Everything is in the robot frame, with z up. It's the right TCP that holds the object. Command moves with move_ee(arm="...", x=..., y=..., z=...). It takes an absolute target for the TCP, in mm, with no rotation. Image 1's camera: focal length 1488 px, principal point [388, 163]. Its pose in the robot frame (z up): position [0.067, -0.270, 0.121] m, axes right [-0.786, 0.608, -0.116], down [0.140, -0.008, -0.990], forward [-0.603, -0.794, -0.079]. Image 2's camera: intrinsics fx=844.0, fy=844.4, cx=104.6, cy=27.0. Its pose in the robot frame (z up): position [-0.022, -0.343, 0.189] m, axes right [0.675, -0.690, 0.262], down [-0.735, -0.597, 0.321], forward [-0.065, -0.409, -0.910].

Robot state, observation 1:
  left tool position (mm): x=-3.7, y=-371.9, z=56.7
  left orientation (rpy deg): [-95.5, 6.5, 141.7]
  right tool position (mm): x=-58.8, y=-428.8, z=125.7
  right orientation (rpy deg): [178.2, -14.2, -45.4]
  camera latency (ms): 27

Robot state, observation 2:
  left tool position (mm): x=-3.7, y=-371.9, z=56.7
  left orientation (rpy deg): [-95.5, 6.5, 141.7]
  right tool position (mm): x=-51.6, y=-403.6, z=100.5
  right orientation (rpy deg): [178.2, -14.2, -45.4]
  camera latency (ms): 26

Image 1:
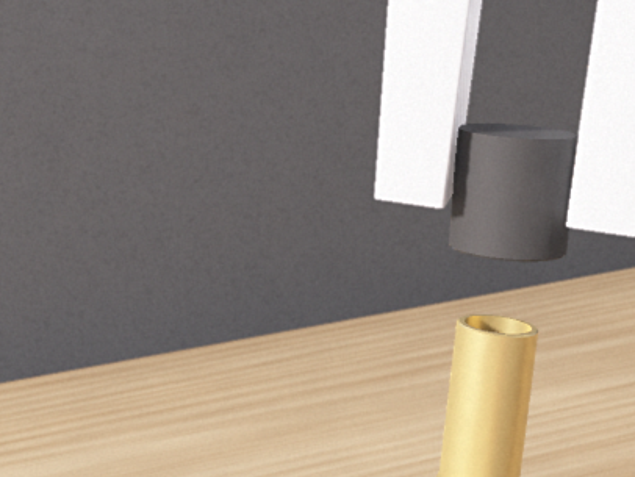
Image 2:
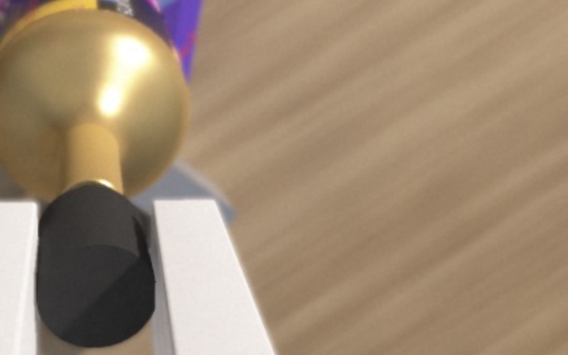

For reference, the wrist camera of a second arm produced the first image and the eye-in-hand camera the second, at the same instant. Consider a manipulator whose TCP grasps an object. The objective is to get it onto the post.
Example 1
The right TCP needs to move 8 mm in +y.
move_ee(arm="right", x=-51.6, y=-395.6, z=100.5)
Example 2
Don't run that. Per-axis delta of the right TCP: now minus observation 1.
x=7.2, y=25.2, z=-25.2
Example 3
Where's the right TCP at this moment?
x=-51.6, y=-403.6, z=100.5
